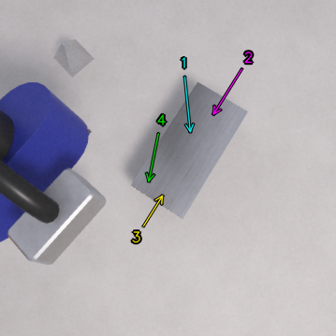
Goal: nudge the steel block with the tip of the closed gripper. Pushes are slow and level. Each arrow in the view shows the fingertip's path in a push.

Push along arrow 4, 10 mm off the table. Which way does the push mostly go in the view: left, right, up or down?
down

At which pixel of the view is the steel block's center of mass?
(189, 151)

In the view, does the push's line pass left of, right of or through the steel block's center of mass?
Left of it

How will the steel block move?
It slides, and turns counterclockwise by about 10° (seen from above).
